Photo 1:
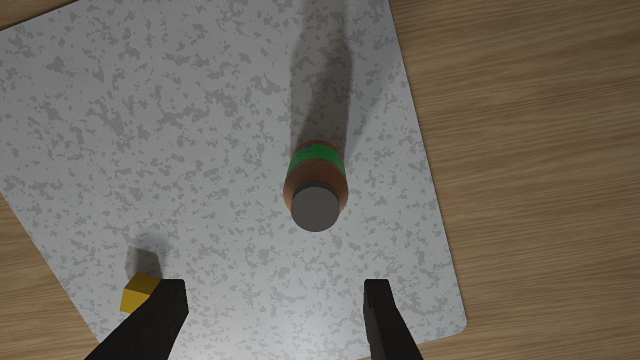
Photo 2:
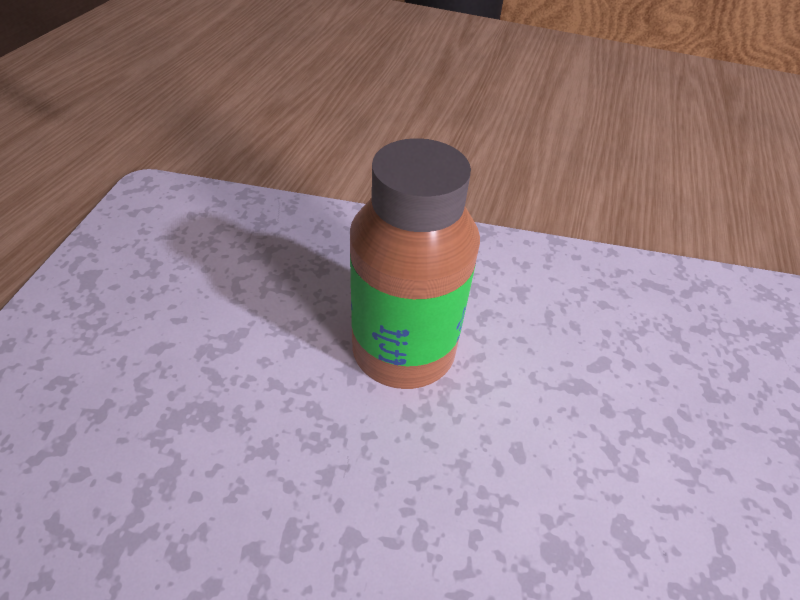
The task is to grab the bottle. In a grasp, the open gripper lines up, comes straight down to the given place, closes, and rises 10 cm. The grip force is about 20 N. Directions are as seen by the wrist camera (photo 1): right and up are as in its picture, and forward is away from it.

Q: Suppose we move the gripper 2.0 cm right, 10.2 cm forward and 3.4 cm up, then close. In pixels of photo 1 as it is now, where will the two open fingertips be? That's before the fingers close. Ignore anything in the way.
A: (277, 191) and (377, 190)

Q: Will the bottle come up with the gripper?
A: Yes.

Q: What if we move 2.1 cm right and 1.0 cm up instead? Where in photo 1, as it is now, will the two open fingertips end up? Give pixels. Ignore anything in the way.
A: (248, 267) and (424, 267)

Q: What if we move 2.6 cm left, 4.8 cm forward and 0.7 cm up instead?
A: (167, 250) and (297, 250)

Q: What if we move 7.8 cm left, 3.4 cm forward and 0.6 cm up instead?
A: (37, 259) and (177, 259)

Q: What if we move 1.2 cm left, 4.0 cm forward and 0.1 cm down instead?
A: (191, 270) and (326, 270)
